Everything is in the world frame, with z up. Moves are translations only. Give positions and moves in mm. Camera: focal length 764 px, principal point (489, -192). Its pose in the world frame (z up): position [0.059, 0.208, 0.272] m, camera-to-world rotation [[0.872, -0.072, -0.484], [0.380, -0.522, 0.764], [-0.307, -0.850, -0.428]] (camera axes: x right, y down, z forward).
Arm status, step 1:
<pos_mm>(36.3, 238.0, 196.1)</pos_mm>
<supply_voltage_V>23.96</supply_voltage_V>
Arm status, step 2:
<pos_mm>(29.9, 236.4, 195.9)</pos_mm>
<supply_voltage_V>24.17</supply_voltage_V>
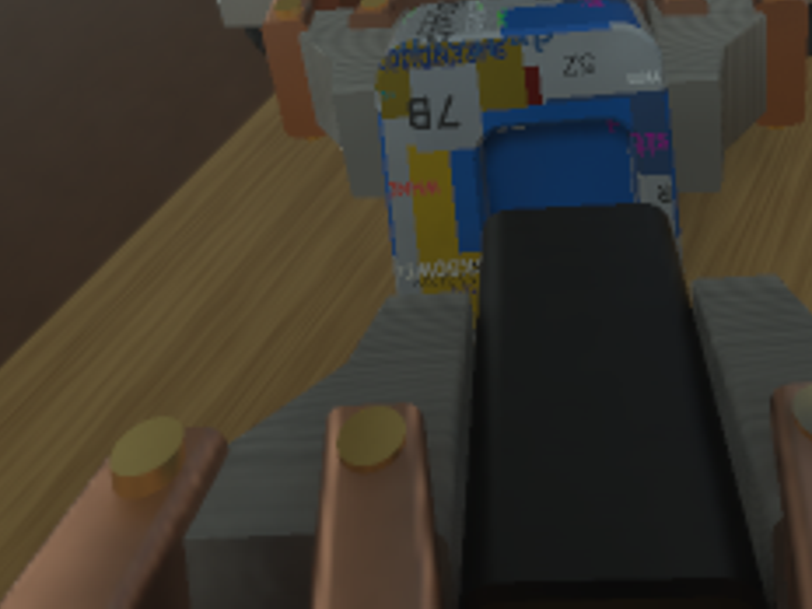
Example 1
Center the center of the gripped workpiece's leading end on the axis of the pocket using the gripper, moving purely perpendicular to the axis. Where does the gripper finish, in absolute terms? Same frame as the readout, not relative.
(28.9, 234.1, 192.4)
